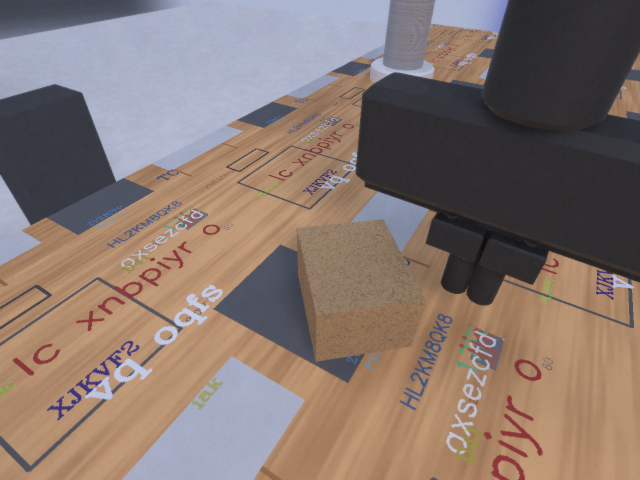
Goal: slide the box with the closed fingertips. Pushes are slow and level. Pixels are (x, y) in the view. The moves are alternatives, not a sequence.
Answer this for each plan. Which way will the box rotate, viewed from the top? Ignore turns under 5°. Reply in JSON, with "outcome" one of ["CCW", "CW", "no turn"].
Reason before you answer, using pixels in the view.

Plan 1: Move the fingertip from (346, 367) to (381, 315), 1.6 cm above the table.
Center of mass: (352, 285)
Looking along the push, its line passes 2.2 cm right of the center of mass.
Pushing on the right turns it counterclockwise.
Answer: {"outcome": "CCW"}

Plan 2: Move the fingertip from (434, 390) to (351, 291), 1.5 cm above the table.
Center of mass: (352, 285)
Looking along the push, its line passes 0.1 cm left of the center of mass.
That leaves almost no lever to turn it.
Answer: {"outcome": "no turn"}

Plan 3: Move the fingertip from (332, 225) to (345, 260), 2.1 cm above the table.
Center of mass: (352, 285)
The line of the push goes through the center of mass.
That leaves almost no lever to turn it.
Answer: {"outcome": "no turn"}
